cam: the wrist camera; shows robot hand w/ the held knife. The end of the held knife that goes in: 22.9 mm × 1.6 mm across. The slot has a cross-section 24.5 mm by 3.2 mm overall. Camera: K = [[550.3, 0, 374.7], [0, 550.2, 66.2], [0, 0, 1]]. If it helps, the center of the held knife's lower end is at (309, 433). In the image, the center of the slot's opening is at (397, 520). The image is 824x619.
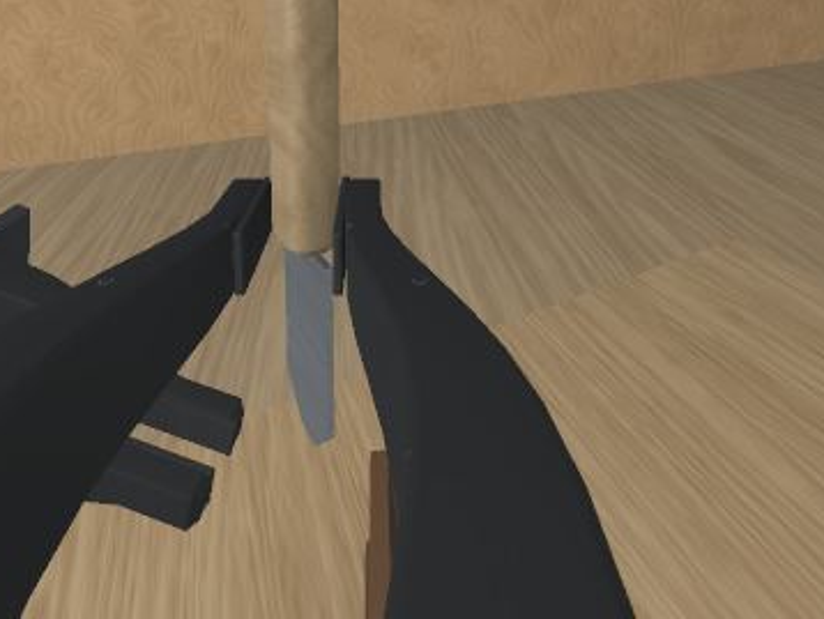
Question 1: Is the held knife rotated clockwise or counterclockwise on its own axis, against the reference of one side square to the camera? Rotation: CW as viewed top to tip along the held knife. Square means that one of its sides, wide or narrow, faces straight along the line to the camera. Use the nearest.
counterclockwise
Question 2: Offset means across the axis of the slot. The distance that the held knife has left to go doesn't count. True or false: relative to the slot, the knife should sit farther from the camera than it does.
False
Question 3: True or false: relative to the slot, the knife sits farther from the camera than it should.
True
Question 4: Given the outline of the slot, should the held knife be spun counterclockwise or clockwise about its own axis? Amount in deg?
clockwise, 28°
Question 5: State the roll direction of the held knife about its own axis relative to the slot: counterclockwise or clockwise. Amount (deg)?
counterclockwise, 28°
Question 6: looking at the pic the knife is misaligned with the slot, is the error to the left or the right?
to the left
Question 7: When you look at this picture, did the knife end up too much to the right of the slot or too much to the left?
left
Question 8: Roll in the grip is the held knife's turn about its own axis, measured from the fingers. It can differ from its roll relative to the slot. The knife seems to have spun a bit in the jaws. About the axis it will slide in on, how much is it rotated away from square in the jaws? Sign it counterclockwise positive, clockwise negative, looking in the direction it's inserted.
28°
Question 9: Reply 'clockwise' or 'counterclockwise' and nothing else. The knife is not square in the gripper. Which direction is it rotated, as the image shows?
counterclockwise
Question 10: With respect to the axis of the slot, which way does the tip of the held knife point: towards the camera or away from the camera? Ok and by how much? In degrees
towards, 4°
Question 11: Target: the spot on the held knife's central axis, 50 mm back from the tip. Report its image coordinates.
(305, 204)
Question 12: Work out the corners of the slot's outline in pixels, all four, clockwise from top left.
(388, 465), (402, 464), (409, 589), (392, 591)
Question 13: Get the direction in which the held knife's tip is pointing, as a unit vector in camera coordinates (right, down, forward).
[0.00, 0.99, 0.14]
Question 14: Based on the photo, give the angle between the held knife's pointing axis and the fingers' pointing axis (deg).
90°
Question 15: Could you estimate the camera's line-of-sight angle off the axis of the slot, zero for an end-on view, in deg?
37°
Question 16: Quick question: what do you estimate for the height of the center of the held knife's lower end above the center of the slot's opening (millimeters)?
18.4 mm
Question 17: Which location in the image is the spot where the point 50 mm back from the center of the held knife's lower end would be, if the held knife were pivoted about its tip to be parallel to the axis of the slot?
(270, 218)
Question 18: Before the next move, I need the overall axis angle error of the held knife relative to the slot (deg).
9°
